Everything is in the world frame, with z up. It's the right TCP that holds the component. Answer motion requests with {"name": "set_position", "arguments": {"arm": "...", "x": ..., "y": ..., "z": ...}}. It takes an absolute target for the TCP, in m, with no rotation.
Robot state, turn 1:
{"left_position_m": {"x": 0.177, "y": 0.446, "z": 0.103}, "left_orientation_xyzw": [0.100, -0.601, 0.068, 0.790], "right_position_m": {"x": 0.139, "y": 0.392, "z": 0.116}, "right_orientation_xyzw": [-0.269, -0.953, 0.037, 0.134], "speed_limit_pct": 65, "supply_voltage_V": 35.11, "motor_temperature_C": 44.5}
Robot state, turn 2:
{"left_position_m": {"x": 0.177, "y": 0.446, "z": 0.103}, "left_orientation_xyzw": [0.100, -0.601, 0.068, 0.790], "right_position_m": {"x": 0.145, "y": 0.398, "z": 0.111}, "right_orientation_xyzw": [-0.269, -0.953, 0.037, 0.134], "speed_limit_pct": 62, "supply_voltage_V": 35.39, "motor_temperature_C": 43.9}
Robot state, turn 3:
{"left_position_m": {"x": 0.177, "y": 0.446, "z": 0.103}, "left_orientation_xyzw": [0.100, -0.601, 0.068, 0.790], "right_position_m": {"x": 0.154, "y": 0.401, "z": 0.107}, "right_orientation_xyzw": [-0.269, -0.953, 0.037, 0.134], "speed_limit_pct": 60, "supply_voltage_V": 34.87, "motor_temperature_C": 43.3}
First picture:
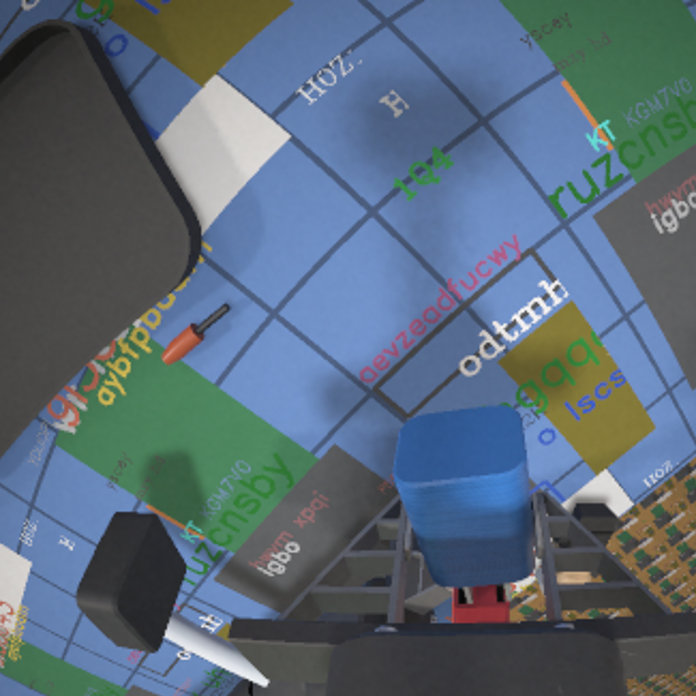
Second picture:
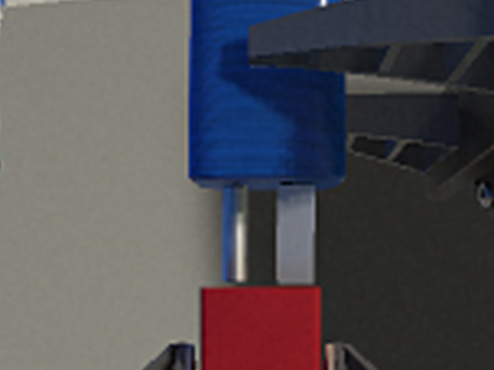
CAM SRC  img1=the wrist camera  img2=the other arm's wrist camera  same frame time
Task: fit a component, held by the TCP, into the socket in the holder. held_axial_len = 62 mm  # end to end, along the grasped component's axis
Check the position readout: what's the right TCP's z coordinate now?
0.107 m
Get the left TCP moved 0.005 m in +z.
{"name": "set_position", "arguments": {"arm": "left", "x": 0.177, "y": 0.446, "z": 0.108}}
